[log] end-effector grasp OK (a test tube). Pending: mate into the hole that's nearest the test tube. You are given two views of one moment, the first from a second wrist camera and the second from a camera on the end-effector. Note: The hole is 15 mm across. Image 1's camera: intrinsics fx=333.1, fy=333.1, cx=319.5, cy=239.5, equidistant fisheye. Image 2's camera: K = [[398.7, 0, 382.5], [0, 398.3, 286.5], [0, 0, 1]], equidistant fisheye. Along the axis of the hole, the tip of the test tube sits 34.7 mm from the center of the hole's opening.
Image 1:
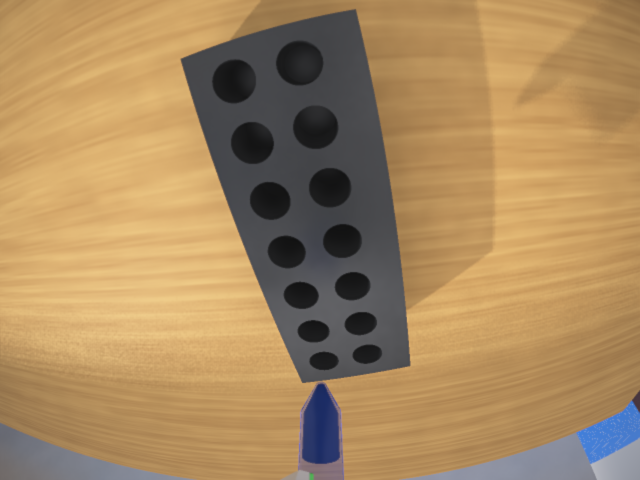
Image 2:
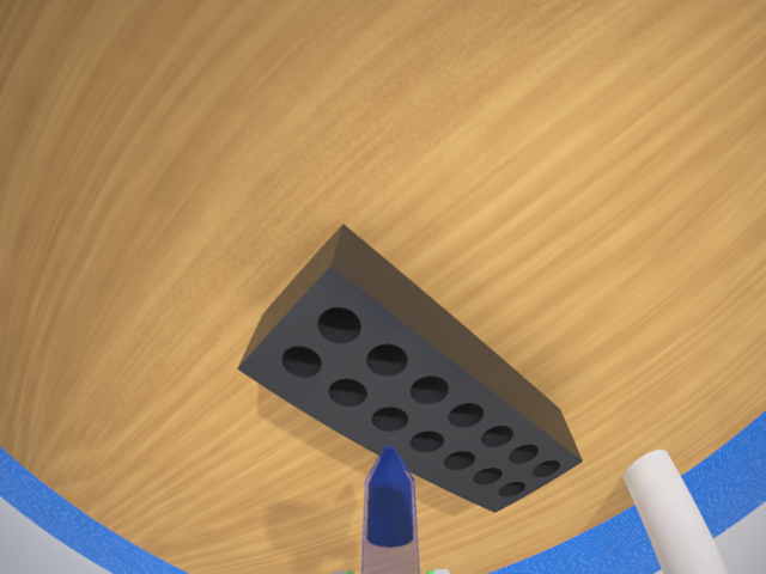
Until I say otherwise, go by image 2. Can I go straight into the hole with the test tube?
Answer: No. Shift the test tube 7 mm towards the camera. Then slide it straight in.
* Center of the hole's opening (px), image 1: (313, 331)
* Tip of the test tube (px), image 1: (320, 384)
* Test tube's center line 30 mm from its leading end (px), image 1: (320, 455)
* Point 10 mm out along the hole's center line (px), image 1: (313, 347)
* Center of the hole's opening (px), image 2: (387, 360)
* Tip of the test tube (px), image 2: (389, 448)
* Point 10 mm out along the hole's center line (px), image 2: (387, 378)
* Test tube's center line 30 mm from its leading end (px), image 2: (390, 536)
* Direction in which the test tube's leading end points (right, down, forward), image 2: [0.00, -0.48, 0.88]
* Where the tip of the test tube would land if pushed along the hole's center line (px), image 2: (388, 375)
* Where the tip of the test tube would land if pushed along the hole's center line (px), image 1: (321, 322)
